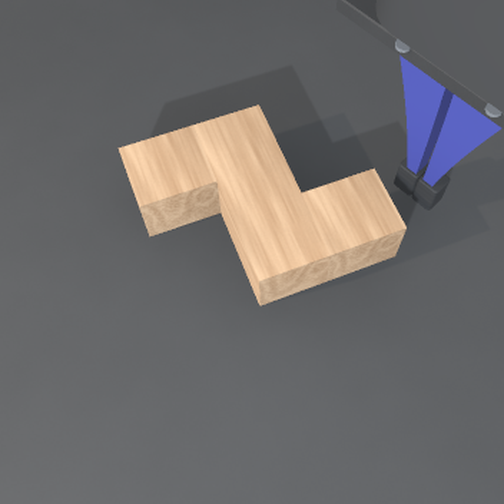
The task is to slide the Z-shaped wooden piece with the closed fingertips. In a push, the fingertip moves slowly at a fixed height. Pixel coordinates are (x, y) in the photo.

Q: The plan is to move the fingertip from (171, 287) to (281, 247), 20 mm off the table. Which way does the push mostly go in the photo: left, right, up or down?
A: right

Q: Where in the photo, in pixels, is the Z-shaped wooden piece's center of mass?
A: (259, 203)

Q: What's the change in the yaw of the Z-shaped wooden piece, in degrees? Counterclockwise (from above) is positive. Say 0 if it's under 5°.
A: 21
